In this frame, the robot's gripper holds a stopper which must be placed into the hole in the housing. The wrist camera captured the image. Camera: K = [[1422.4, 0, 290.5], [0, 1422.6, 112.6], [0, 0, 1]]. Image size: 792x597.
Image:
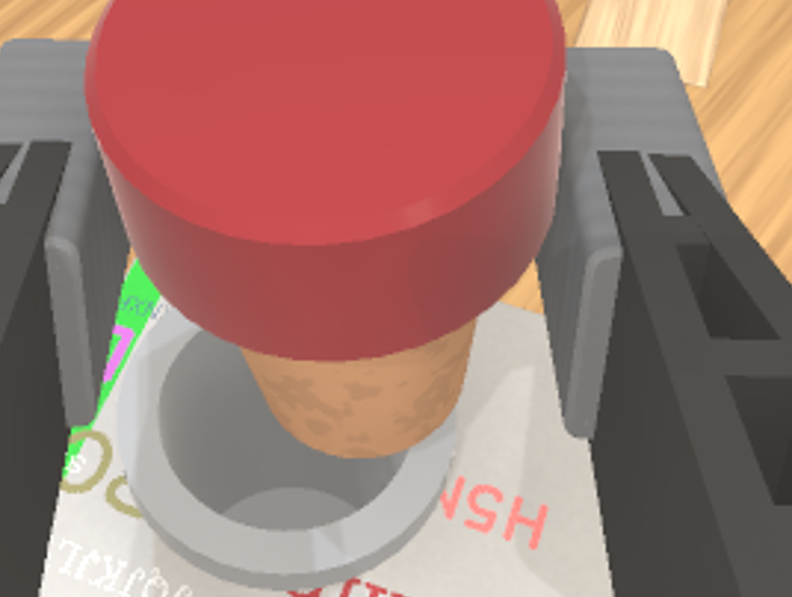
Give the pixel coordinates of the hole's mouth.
[286, 408]

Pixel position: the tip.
[362, 364]

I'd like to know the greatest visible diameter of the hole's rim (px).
257 px

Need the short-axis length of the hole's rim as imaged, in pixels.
230 px

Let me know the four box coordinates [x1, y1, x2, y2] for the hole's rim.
[158, 299, 414, 530]

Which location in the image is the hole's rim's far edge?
[289, 299]

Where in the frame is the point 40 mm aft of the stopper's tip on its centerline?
[327, 90]

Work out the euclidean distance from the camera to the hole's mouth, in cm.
14.5 cm

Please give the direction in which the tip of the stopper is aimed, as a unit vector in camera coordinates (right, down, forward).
[0.10, 0.65, 0.76]

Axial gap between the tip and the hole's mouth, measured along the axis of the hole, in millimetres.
7 mm

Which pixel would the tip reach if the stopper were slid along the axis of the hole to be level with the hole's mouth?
[360, 400]

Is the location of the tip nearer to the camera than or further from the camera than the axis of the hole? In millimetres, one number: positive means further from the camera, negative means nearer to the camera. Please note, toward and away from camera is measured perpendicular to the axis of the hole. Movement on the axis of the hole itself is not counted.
1

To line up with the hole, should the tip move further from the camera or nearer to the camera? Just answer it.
Nearer

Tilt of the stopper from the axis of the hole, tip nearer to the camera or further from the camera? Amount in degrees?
0°

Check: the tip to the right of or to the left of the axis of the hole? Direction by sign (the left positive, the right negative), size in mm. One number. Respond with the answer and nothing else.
-7

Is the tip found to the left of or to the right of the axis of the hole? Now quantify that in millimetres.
Right, 7 mm

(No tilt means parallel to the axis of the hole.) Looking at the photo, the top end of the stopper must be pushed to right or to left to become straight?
right

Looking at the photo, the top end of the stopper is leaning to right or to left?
left
